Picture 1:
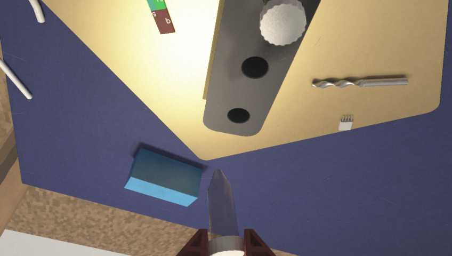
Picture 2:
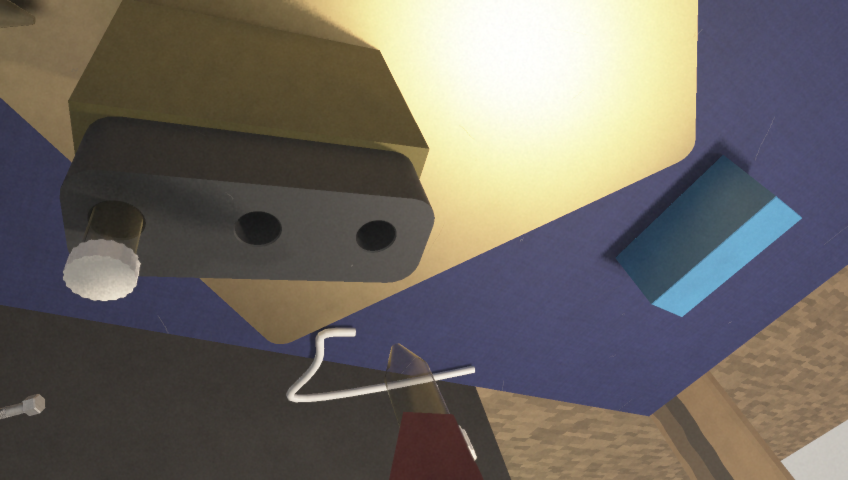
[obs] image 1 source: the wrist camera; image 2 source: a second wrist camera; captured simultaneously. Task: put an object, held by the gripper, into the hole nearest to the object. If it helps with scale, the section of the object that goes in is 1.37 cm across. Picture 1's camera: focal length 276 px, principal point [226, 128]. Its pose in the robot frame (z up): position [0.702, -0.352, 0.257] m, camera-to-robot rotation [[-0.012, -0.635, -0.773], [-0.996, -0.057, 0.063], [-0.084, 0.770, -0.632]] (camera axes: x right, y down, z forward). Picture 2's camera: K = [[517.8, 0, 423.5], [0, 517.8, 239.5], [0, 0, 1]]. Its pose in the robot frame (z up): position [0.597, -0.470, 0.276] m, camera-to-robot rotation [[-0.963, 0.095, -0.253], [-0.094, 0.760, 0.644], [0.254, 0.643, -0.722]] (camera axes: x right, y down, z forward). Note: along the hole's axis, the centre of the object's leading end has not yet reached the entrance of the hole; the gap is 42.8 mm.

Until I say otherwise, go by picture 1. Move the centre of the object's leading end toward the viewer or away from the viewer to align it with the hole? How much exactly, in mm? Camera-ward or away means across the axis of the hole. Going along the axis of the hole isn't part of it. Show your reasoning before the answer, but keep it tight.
Picture 1: leading end at [217, 170], hole at [238, 116]
Picture 2: leading end at [396, 347], hole at [375, 236]
Let g be the gap along the axis, d the offset away from picture 1's camera, and s the offset to the right in picture 1
s ≈ -9.4 mm
In picture 1 it looks 31.1 mm out along the axis: 0.74 g + 0.67 d + 0.02 s = 31.1
In picture 2 it looks -3.5 mm across the axis (right is positive): 0.95 d + 0.3 s = -3.5
Solving: g = 42.9 mm, d = -0.7 mm
So: 0.7 mm away

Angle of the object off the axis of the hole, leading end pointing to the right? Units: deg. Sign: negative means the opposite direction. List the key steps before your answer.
Leading end at [217, 170]
30 mm back along its center line: [223, 223]
If it were straight, that would be at [211, 223]
The difference has a component of 11.9 px to the right
At about 2.03 px/mm, that's 11.9 / 2.03 = 5.9 mm
Its tail end leans asin(5.9 / 30) = 11° that way, so its leading end points to the left
So: -11

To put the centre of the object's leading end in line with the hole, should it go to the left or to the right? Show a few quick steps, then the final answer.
Leading end at [217, 170], hole at [238, 116]
Gap along the axis ≈ 42.8 mm
Pushed straight in, it lands at [224, 113]
Its miss has a component of 14.3 px to the left
Scale that way ≈ 1.52 px/mm
Offset = 14.3 / 1.52 = 9.4 mm
So: Right
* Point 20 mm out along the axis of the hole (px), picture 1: [236, 140]
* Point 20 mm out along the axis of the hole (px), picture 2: [387, 275]
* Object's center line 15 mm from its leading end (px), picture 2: [409, 381]
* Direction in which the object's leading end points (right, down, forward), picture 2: [-0.30, -0.48, 0.82]
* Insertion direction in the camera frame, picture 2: [-0.25, -0.64, 0.72]
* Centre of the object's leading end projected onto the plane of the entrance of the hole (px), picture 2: [371, 256]
